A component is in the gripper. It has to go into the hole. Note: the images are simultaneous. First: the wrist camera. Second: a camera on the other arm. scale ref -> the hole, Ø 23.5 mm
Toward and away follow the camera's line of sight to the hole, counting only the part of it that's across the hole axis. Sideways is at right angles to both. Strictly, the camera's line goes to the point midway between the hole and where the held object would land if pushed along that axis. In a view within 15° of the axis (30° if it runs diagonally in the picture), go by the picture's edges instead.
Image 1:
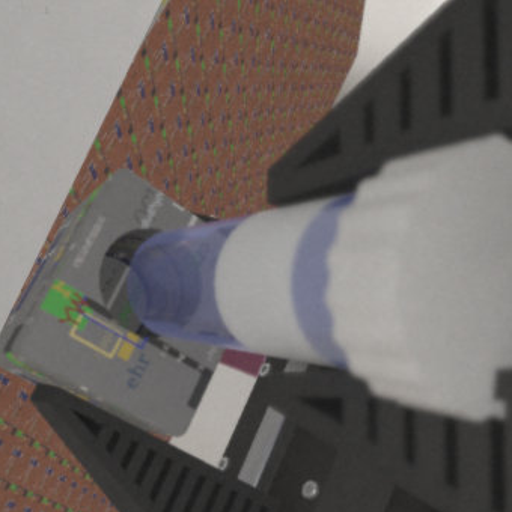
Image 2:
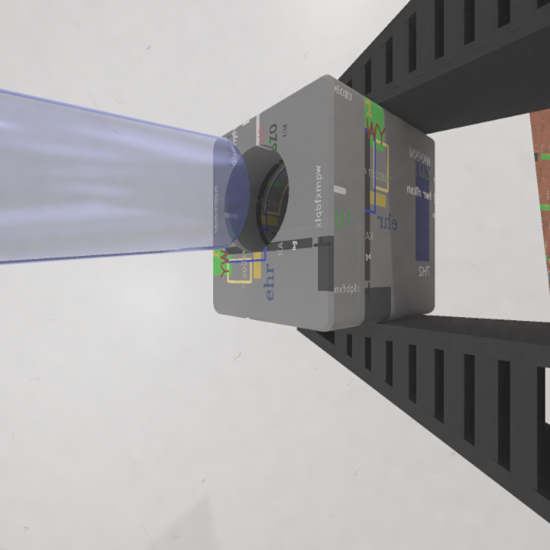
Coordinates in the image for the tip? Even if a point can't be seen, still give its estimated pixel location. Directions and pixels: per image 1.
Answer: [176, 284]
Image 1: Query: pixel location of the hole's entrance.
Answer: [152, 282]
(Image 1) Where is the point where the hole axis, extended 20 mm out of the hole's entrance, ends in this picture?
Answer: [192, 268]
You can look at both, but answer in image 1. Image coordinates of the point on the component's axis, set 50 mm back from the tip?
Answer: [326, 283]
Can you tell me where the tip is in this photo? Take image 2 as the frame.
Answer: [218, 195]
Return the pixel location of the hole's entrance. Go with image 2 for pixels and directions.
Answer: [252, 199]
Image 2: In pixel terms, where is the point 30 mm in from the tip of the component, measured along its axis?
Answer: [33, 182]
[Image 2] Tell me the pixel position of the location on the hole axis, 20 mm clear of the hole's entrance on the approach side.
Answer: [165, 183]
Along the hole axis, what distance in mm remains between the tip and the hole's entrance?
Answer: 10 mm
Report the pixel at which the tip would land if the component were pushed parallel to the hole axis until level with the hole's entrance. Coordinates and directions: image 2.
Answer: [257, 202]
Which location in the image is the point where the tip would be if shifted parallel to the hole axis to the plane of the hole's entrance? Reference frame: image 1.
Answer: [157, 290]
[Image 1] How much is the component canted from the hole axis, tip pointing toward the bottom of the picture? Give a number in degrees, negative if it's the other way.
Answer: -7.0
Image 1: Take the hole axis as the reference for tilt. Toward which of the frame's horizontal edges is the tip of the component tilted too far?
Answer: Toward the top edge
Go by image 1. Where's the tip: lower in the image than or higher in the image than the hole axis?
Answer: Lower
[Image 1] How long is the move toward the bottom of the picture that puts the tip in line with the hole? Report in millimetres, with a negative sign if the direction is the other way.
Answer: -2
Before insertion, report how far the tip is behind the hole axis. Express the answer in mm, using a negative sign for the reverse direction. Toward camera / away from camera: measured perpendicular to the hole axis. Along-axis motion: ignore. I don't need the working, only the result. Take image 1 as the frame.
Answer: 0
